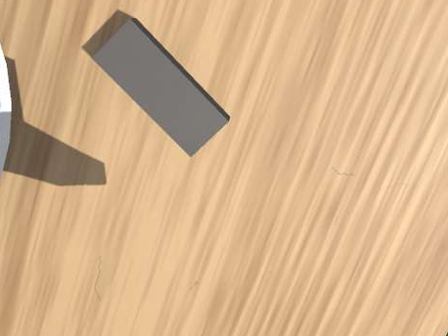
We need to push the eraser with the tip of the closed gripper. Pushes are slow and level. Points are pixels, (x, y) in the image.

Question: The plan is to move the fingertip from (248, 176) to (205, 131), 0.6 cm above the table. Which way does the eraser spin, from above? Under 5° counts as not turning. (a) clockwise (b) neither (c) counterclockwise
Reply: b
